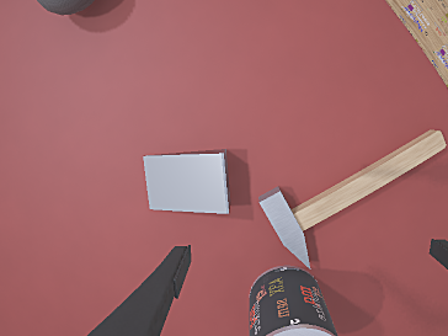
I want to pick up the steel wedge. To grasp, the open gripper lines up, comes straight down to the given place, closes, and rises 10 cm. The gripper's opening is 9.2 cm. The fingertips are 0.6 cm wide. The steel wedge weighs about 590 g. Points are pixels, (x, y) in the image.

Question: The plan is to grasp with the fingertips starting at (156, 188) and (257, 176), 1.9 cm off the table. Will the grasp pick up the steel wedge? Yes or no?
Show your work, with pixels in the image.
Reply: Way in: clear.
The fingers overlap it by 1.5 cm from their tips.
They meet a corner or a slope.
That's too steep for friction to hold.
Answer: No
